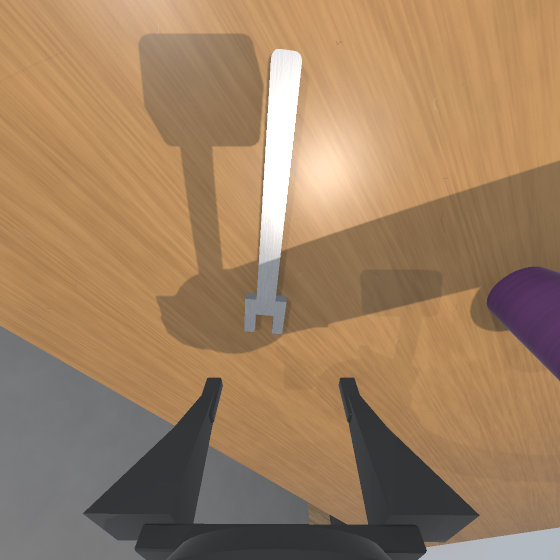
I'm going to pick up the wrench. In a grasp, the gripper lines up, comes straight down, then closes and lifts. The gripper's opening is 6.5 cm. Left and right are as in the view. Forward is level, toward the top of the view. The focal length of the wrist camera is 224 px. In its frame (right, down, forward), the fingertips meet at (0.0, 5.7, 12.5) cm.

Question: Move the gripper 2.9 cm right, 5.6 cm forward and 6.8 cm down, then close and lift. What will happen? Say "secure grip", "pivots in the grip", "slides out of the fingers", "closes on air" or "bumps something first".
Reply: bumps something first

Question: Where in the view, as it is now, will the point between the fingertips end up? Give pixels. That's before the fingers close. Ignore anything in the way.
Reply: (322, 243)
